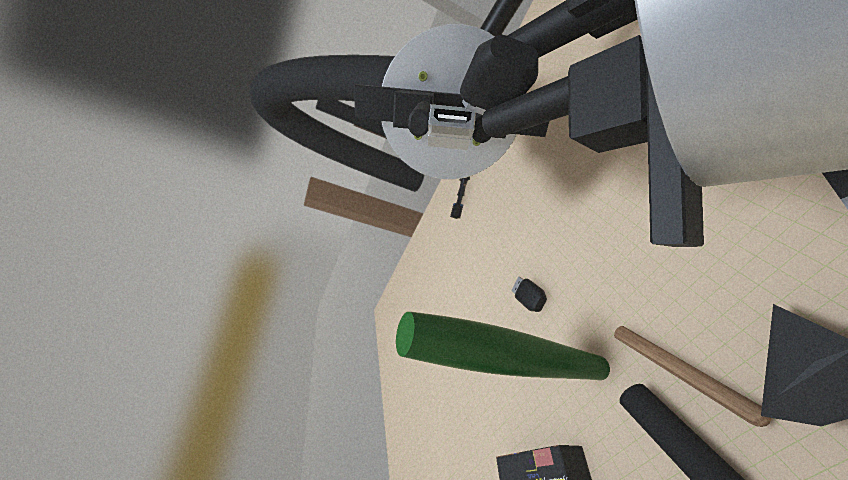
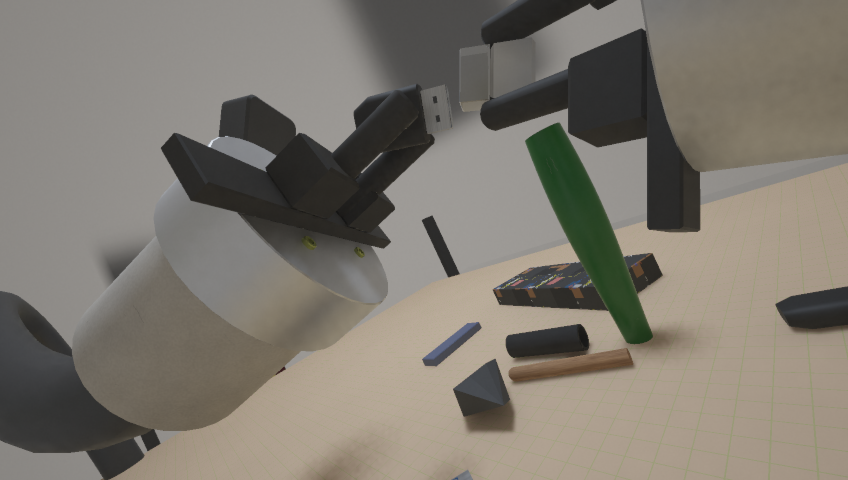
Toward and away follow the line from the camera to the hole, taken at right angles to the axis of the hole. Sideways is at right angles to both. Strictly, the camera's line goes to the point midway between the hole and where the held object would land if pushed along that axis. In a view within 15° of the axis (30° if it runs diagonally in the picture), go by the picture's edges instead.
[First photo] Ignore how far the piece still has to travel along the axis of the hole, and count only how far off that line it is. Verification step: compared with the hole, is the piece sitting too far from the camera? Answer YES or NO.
YES

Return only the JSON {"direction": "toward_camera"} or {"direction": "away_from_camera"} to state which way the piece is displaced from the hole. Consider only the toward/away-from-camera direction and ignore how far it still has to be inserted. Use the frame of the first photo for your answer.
{"direction": "away_from_camera"}

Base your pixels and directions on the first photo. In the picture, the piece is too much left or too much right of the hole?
Too much right

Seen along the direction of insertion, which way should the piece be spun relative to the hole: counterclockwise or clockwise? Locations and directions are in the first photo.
It should be spun counterclockwise.

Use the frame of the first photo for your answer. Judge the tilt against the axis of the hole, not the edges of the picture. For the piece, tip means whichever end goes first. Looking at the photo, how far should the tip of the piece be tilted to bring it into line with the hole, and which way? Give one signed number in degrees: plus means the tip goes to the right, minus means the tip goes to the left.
7.2°

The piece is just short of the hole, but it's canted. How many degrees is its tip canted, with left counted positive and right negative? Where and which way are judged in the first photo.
+7.2°

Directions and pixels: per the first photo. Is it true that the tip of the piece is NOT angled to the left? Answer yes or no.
no
